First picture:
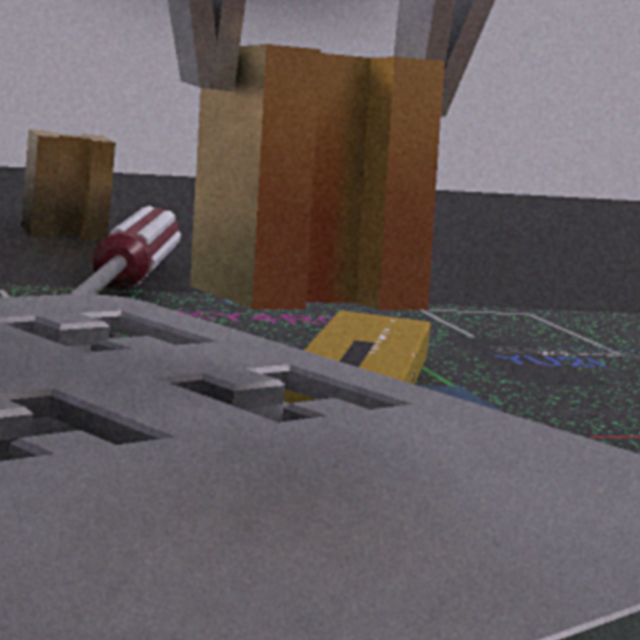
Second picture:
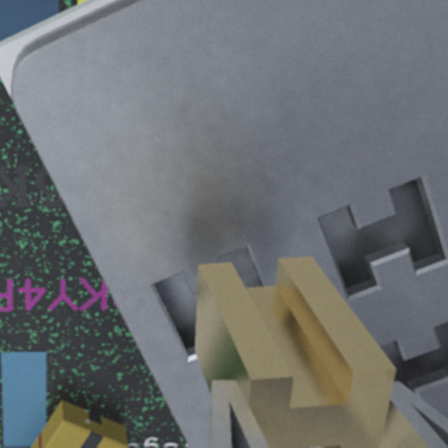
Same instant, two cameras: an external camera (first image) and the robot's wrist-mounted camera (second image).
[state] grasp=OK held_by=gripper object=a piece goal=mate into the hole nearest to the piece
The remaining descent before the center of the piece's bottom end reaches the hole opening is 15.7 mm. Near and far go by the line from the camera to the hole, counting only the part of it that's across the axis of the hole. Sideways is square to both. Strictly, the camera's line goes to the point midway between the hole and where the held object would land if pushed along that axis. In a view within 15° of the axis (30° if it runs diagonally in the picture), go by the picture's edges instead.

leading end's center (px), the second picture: [251, 305]
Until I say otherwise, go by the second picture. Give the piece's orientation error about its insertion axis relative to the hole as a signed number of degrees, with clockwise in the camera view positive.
21.5°
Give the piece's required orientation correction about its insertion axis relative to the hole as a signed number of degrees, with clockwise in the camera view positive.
-21.5°
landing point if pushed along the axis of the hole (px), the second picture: [230, 267]
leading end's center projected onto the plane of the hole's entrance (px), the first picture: [294, 410]
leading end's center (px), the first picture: [306, 298]
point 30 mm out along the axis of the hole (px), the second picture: [258, 392]
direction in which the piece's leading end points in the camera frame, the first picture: [-0.07, 0.99, 0.10]
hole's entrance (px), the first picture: [284, 391]
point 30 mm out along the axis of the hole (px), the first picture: [306, 184]
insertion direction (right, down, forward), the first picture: [-0.12, 0.98, 0.15]
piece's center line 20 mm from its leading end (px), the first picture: [314, 149]
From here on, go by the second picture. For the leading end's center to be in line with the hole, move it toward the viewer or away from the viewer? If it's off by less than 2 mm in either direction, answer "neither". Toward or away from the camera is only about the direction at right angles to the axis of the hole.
away
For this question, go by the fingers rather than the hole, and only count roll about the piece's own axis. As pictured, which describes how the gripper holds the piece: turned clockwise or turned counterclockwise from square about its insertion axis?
It's held turned counterclockwise from square.
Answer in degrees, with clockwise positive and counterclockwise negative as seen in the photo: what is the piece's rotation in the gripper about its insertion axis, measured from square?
-3.8°
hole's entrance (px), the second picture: [217, 305]
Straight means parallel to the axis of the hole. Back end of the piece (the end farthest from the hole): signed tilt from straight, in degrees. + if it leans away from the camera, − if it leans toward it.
4.1°
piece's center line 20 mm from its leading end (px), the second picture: [287, 373]
